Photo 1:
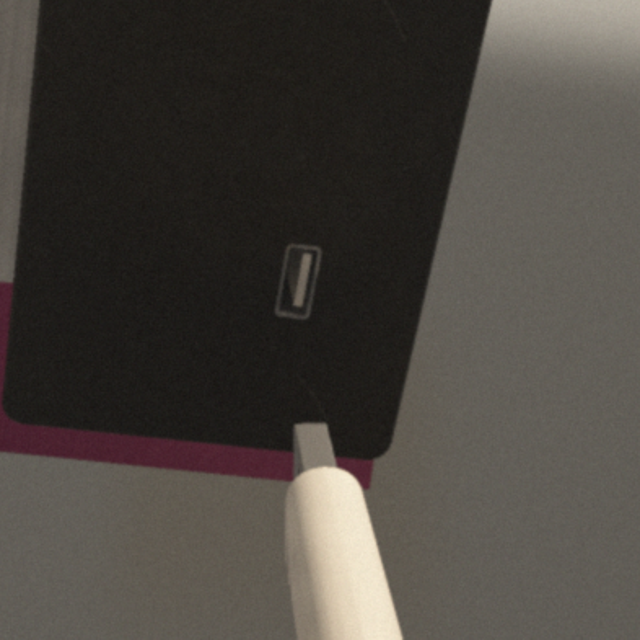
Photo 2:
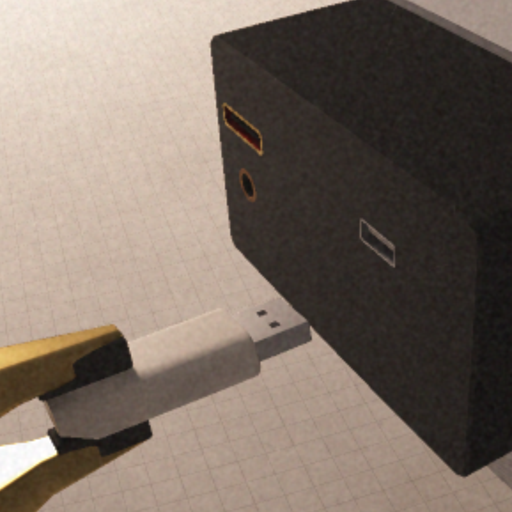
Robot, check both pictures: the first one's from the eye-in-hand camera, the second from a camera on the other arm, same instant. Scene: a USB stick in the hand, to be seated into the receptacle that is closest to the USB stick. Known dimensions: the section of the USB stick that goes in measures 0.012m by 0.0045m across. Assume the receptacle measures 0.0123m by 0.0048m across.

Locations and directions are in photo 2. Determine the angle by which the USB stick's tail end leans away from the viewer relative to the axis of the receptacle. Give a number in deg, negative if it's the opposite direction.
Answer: 1
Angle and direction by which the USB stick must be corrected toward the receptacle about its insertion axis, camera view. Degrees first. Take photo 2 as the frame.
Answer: 9° clockwise
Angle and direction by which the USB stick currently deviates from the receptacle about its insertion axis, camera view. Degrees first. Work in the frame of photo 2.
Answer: 9° counterclockwise
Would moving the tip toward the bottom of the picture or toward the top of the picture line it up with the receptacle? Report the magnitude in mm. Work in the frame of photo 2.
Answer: up, 8.1 mm
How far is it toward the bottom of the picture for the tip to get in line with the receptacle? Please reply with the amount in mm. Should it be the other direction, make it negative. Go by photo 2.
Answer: -8.1
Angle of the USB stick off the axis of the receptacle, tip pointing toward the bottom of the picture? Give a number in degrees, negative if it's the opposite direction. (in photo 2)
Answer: 0
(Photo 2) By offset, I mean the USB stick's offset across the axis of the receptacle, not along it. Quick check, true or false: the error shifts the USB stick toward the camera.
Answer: True
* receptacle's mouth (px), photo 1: (298,282)
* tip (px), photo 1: (309,459)
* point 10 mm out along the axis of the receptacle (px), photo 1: (306,315)
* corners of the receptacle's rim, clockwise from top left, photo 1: (289,246), (318,250), (306,316), (277,313)
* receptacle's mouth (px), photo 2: (377,242)
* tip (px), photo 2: (296,318)
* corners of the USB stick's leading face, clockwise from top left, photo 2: (280,296), (309,321), (312,341), (283,315)
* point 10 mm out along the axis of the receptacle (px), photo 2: (337,258)
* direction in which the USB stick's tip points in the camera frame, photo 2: [0.85, -0.28, 0.44]
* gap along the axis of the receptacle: 27.0 mm
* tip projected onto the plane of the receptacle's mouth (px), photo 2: (411,270)
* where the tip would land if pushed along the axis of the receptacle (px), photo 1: (286,347)
